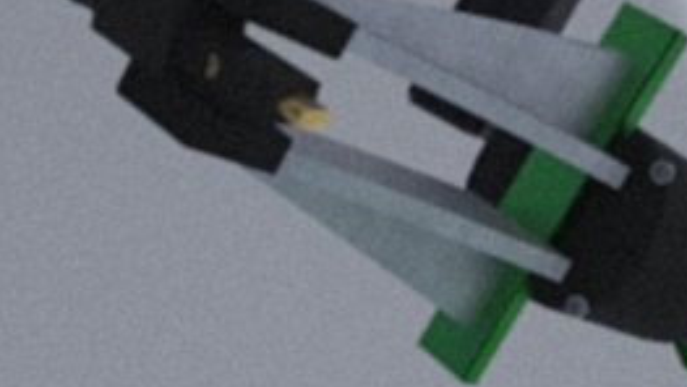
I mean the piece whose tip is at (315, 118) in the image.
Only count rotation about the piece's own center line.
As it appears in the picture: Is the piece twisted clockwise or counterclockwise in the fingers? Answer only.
Counterclockwise
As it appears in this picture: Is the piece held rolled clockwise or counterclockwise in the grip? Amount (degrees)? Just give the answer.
Counterclockwise, 18.1°
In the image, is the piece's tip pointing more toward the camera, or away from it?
Toward
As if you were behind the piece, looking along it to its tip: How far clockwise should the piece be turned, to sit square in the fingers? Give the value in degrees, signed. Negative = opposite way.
-18.1
